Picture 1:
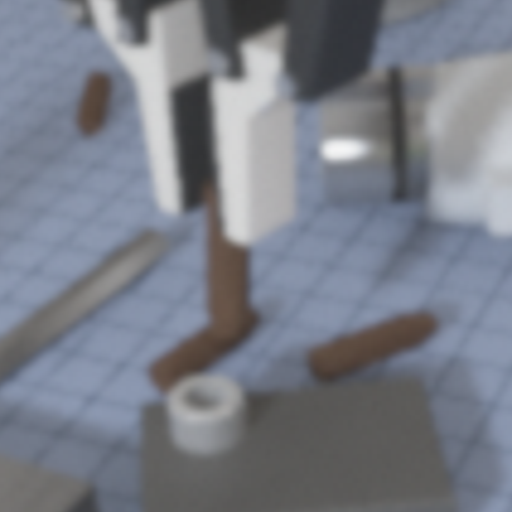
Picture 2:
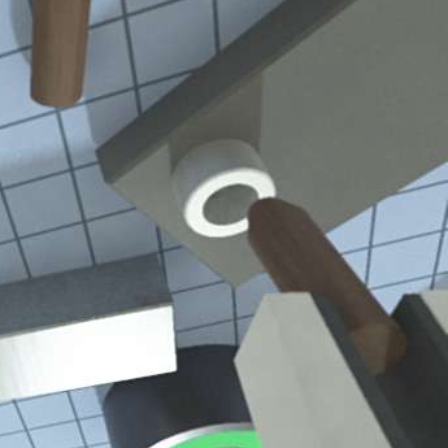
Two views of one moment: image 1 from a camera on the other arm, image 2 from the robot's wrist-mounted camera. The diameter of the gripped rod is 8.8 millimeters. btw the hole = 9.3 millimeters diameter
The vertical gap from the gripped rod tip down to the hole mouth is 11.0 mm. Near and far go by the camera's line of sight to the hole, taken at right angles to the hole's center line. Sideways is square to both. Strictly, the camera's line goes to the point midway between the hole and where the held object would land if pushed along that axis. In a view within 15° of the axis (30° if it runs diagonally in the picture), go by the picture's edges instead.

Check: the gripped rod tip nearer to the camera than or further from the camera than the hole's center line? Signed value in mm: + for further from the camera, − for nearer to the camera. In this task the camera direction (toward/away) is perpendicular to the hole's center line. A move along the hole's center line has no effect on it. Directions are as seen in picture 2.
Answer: -6.8
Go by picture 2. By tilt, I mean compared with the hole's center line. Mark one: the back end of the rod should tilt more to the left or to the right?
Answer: left
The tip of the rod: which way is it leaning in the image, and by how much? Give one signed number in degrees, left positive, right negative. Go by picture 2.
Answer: 4°
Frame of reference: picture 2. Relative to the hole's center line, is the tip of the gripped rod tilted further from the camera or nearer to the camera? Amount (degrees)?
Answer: Further, 6 degrees
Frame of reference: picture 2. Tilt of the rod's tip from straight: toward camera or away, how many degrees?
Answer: Away, 6°
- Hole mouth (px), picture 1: (205, 396)
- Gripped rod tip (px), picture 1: (226, 331)
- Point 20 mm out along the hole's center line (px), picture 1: (195, 311)
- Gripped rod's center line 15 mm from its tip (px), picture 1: (228, 262)
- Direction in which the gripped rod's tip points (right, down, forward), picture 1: [-0.05, 0.85, 0.52]
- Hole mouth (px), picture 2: (230, 205)
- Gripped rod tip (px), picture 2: (264, 211)
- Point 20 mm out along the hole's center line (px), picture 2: (272, 290)
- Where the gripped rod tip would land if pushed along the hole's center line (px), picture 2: (241, 167)
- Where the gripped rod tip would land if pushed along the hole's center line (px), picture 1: (231, 377)
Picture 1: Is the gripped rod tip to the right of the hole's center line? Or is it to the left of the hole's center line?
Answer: Right
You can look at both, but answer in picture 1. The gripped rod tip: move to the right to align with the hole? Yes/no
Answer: No
